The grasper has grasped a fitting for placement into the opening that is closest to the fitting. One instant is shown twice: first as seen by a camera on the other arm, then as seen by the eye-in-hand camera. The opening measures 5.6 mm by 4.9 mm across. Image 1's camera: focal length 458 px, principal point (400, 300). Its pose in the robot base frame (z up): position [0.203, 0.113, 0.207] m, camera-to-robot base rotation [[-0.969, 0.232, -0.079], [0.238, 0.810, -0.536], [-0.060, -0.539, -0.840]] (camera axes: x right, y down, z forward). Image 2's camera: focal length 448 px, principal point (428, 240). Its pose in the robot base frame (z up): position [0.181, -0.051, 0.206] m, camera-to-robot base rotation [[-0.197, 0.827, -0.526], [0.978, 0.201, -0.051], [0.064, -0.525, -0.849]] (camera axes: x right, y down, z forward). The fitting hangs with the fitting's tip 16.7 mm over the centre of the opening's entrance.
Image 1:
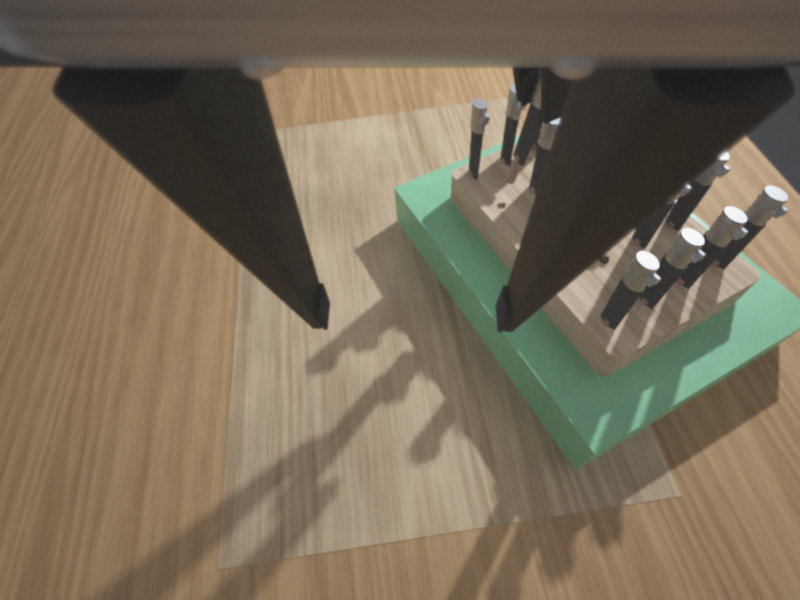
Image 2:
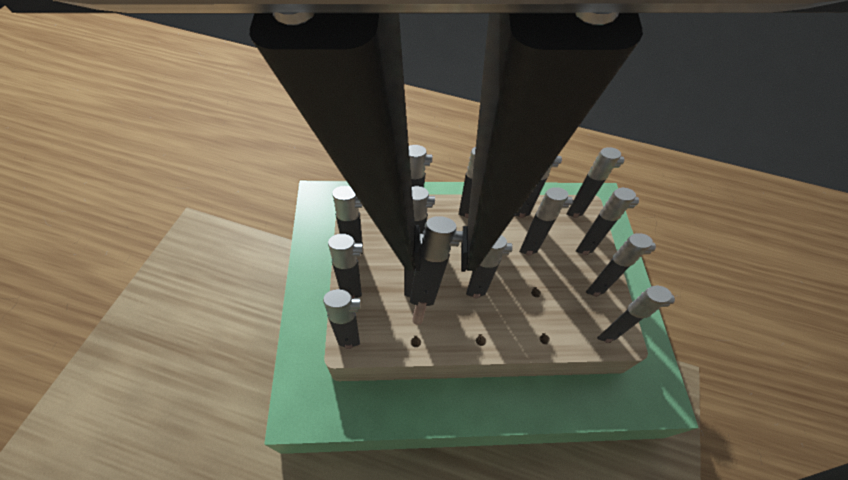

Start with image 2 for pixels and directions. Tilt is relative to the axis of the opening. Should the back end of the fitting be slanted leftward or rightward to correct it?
It should be slanted leftward.

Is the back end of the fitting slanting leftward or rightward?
It slants rightward.

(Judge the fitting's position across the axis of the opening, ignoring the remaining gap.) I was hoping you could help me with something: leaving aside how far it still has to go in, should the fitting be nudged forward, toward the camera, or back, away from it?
forward

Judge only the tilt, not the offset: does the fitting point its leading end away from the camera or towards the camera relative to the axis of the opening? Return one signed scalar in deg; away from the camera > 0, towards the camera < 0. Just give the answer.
-7

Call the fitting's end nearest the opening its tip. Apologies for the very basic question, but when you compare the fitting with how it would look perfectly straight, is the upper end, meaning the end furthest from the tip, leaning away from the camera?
Yes
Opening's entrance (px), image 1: (501, 205)
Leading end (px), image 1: (510, 181)
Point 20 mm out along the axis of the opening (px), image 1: (505, 179)
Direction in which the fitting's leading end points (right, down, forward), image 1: [-0.07, 0.52, 0.85]
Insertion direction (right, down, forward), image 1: [0.06, 0.54, 0.84]
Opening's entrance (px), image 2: (415, 342)
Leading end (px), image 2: (417, 320)
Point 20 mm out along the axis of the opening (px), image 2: (417, 325)
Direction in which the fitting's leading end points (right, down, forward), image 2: [-0.14, 0.61, 0.78]
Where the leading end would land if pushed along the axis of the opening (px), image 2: (415, 334)
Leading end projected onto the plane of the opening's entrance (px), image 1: (506, 203)

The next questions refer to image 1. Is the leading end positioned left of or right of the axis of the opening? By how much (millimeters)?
3 mm right

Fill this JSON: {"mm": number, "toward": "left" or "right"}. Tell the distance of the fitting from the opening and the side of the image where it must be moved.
{"mm": 3, "toward": "left"}
